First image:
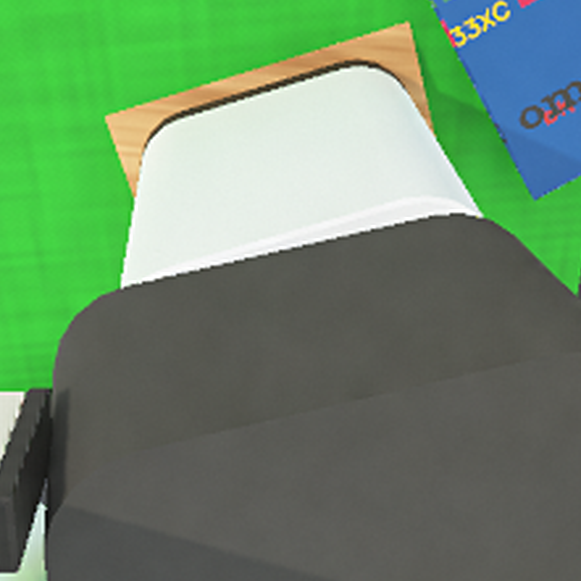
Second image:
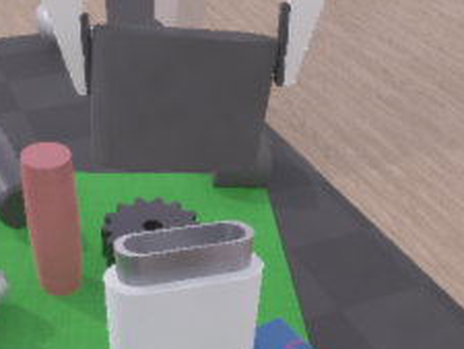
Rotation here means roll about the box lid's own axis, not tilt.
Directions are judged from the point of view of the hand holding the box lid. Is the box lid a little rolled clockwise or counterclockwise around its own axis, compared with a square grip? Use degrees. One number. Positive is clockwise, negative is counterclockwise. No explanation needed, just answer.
-11.2

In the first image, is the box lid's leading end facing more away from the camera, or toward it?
away
